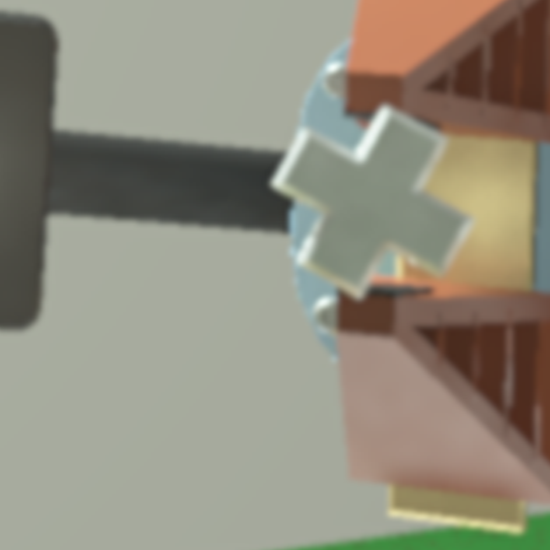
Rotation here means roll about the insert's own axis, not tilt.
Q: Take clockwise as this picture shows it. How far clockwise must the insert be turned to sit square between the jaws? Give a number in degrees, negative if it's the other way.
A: -25

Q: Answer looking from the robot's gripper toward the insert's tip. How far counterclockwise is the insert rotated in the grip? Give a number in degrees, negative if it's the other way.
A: 25

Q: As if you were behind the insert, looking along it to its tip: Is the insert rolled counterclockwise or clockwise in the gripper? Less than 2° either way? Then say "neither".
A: counterclockwise

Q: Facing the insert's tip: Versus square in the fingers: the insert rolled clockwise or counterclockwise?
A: clockwise
